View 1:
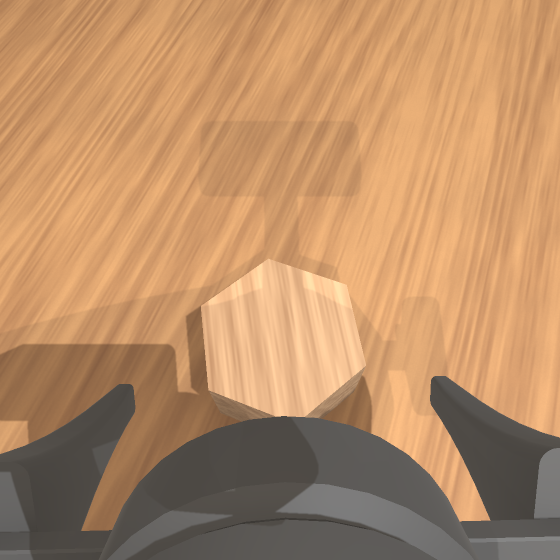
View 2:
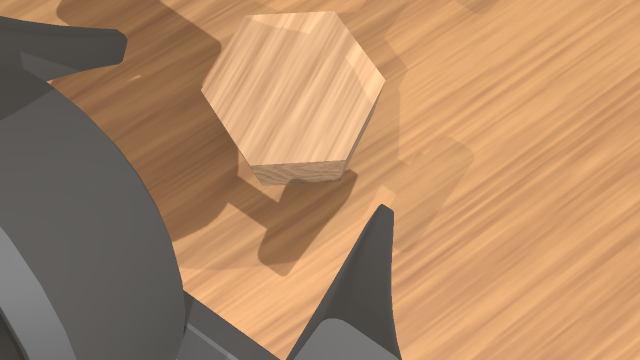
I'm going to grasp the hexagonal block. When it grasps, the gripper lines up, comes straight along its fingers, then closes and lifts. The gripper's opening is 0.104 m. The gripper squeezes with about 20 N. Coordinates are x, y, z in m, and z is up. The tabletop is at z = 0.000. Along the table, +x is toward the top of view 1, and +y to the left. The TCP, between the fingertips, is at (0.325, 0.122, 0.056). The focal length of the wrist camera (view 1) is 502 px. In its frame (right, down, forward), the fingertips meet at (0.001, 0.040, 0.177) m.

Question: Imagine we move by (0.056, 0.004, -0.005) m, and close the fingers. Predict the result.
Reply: The fingers miss it, and close on air.
